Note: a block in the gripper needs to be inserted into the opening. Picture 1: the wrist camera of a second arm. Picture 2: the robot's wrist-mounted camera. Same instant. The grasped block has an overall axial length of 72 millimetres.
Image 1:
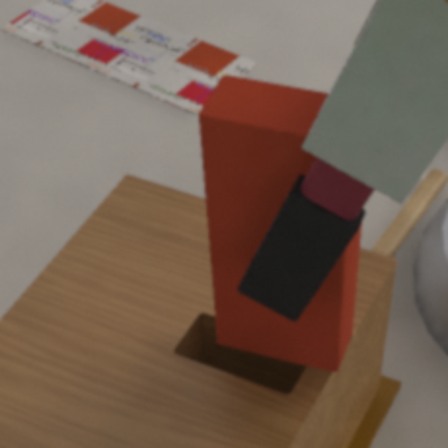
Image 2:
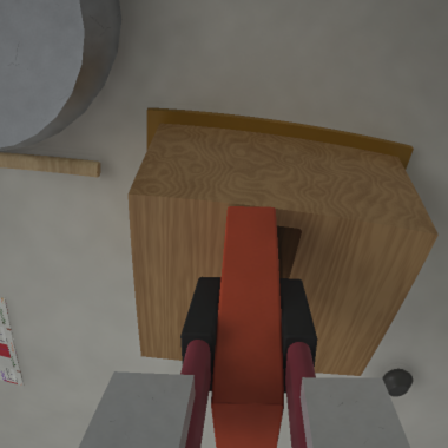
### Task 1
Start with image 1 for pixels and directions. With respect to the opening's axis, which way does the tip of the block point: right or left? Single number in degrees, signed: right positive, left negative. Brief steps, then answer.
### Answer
Tip at (285,338)
50 mm back along its center line: (285,191)
If it were straight, that would be at (287,191)
The difference has a component of 1.9 px left
At about 4.33 px/mm, that's 1.9 / 4.33 = 0.4 mm
Its back end leans asin(0.4 / 50) = 0° that way
So: 0
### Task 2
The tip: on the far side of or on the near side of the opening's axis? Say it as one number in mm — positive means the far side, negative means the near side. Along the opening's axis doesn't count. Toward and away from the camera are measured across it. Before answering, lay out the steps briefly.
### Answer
Image 1: tip at (285,338), opening at (243,352)
Image 2: tip at (250,246), opening at (270,263)
Let g be the gap along the axis, d the offset away from image 1's camera, and s the offset to the right in image 1
s ≈ 11.4 mm
In image 1 it looks 3.5 mm out along the axis: 0.66 g + 0.75 d - 0.02 s = 3.5
In image 2 it looks -6.6 mm across the axis (right is positive): -0.96 d - 0.27 s = -6.6
Solving: g = 1.5 mm, d = 3.7 mm
So: 3.7
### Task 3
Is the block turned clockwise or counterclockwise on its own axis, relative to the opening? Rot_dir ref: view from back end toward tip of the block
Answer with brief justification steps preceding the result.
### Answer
Across its tip, its midline runs from (226,323) to (345,352)
Matched to the opening, that would run from (229,318) to (342,357)
So it's rolled about 7° counterclockwise
So: Counterclockwise
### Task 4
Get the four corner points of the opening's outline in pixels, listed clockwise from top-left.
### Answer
(200,311), (315,351), (289,396), (171,352)
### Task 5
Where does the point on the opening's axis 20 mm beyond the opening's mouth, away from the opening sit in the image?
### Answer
(241,300)
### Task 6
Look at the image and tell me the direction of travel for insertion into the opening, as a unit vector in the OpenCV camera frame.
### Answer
[0.02, 0.58, 0.81]
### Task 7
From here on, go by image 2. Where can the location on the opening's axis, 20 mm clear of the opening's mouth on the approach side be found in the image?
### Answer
(271,303)
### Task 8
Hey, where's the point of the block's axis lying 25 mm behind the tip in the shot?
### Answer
(249,297)
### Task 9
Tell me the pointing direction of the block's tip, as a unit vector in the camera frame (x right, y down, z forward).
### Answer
[0.03, -0.76, 0.65]
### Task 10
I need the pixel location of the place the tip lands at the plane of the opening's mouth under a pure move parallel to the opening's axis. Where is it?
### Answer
(250,243)
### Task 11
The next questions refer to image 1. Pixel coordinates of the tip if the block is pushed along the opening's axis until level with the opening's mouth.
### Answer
(285,341)
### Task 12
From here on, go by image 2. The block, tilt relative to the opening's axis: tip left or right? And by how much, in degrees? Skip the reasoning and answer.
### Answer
0 degrees
